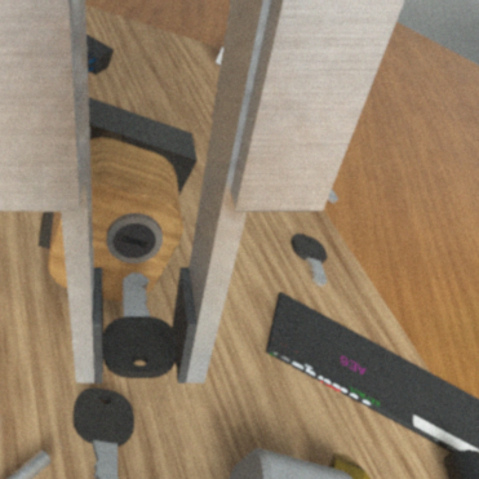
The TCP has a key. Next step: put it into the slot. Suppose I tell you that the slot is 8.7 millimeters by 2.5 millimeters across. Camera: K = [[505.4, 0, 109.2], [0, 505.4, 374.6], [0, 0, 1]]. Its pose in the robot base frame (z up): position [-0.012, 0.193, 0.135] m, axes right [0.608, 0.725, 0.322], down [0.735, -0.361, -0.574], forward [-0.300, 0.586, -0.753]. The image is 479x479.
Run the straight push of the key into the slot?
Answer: Not yet. Turn the key 19 deg clockwise, as seen from its back end. Then push it straight in.
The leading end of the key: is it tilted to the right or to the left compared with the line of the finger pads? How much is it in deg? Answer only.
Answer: 0 deg
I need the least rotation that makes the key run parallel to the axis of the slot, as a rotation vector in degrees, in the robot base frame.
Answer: [0, 0, 0]
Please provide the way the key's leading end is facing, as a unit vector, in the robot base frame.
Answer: [-0.77, 0.64, 0.00]
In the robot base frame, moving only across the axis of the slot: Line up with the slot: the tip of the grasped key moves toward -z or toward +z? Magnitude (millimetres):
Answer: -z, 0.1 mm
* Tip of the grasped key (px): (136, 275)
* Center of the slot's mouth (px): (134, 241)
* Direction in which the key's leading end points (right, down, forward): [0.00, -0.80, 0.61]
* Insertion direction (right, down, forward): [0.00, -0.80, 0.61]
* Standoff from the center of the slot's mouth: 16.7 mm
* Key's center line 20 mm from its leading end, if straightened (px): (138, 322)
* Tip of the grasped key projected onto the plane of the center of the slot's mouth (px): (134, 241)
